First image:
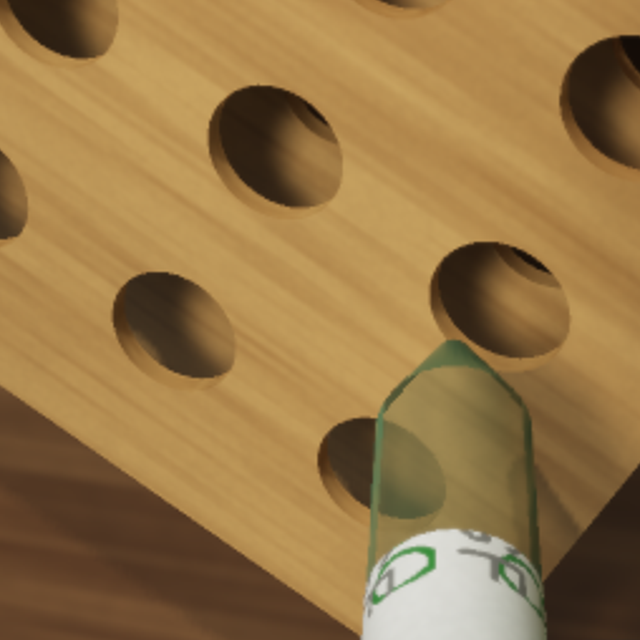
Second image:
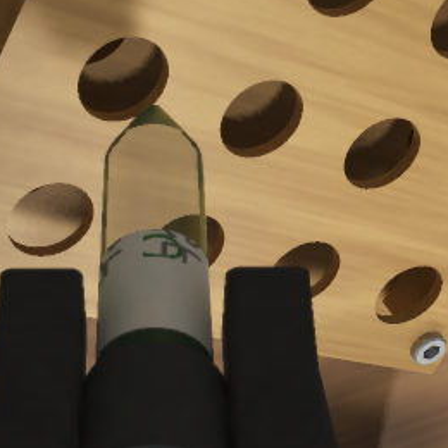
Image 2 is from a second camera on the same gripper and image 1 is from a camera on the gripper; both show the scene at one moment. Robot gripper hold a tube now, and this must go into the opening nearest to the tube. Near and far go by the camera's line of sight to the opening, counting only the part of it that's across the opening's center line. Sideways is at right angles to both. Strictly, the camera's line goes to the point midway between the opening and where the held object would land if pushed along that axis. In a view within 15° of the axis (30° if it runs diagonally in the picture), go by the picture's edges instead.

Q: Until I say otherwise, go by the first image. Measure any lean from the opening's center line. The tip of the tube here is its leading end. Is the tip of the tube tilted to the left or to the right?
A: The tip is tilted to the left.

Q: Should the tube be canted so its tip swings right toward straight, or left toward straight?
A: Right

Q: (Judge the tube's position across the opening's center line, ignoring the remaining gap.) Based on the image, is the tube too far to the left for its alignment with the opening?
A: Yes

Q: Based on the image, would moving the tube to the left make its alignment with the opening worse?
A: Yes
